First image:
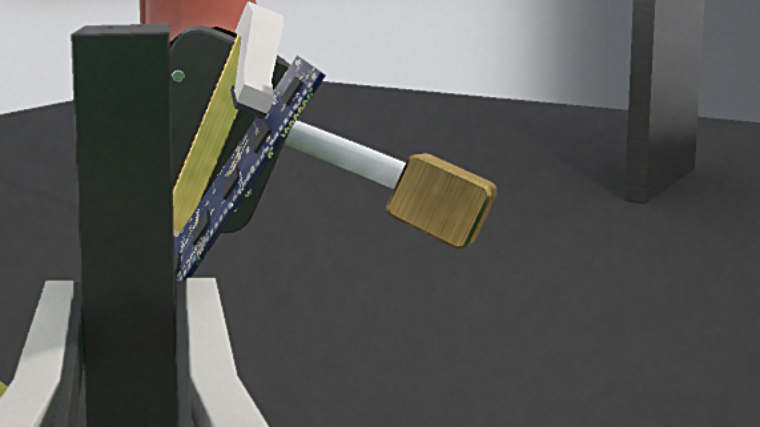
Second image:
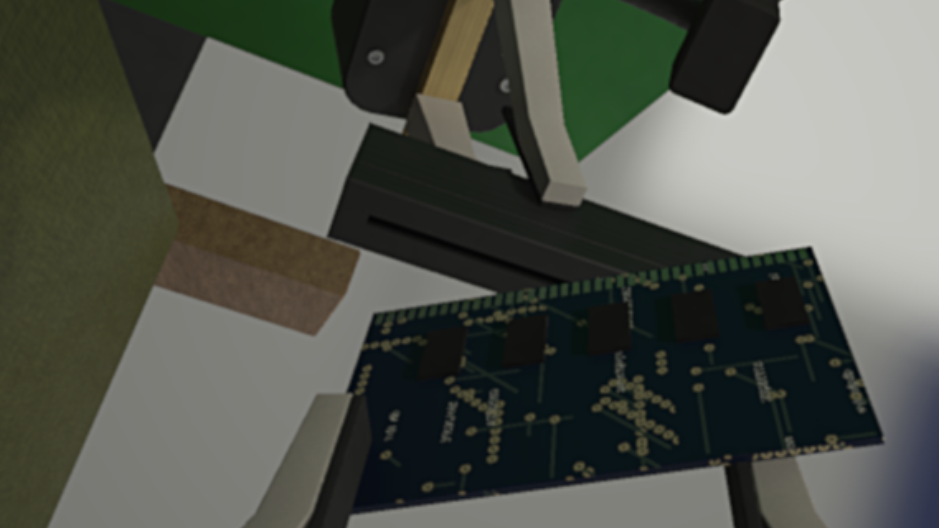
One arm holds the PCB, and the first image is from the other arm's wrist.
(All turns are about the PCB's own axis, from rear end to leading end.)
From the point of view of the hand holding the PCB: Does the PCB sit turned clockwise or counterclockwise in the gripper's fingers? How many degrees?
counterclockwise, 10 deg
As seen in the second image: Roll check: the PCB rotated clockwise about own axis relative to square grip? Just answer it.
no
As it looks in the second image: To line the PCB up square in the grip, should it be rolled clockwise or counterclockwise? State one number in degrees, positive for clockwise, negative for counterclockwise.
10
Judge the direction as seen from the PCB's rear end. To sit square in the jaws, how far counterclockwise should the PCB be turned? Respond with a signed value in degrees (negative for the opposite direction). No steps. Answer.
-10
